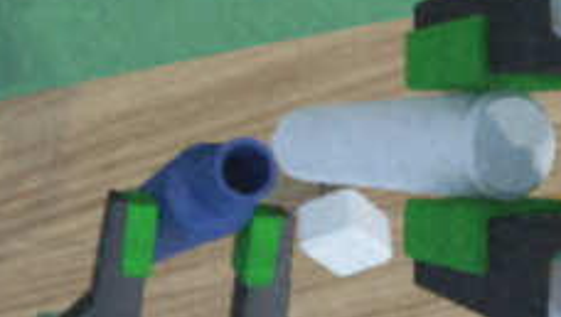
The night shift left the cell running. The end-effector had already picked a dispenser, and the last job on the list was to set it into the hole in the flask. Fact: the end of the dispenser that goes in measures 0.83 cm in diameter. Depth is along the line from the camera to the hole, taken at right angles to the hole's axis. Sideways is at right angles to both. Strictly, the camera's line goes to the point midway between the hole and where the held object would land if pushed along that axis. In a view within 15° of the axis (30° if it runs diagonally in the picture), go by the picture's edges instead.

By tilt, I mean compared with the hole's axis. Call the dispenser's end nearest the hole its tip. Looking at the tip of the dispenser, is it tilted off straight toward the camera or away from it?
Away

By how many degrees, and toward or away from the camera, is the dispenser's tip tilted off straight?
6 degrees, away from the camera.

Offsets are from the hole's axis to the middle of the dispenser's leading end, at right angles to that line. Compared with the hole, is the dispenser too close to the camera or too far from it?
Too far

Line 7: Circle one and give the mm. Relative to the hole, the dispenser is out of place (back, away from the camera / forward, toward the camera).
Back, away from the camera, 3 mm

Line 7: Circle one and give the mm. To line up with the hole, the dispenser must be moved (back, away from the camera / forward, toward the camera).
Forward, toward the camera, 3 mm

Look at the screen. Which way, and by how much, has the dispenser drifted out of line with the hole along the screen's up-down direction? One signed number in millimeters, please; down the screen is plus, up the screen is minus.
-2 mm

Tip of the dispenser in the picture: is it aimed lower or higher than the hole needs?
higher

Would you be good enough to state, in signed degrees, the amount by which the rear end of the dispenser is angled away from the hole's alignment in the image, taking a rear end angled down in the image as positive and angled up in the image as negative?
+10°

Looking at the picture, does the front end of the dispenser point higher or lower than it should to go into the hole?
higher
